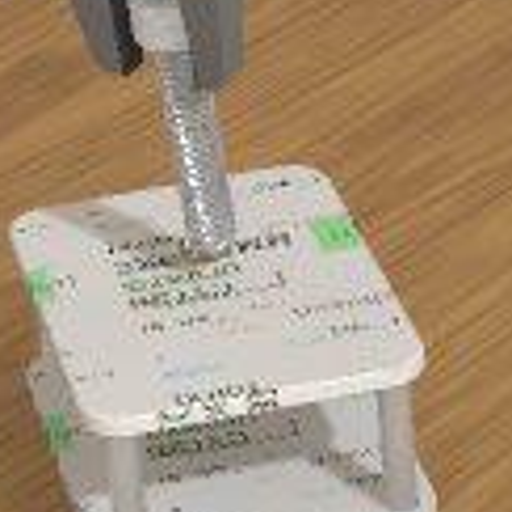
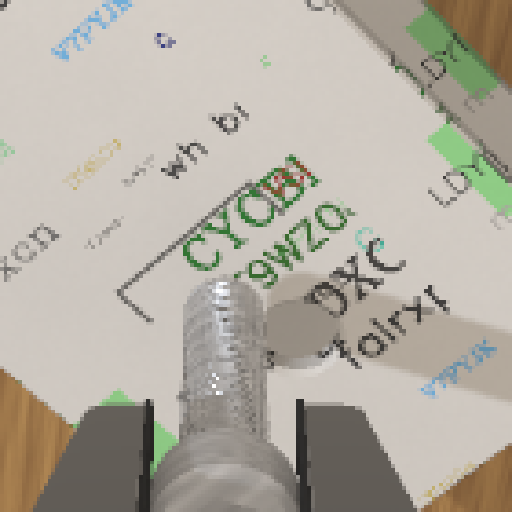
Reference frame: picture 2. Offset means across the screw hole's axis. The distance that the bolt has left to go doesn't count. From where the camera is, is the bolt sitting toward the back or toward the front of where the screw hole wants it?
front

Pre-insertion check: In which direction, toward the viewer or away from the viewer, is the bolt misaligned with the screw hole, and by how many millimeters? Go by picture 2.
Toward the viewer, 8.1 mm

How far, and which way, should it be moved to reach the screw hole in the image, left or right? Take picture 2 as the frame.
7.3 mm right

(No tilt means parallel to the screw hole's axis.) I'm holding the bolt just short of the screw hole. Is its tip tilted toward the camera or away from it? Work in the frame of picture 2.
Away from the camera.

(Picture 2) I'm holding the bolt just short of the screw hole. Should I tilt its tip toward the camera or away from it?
Toward the camera.

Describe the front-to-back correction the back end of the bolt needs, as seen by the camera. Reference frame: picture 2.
Leaning away from the camera
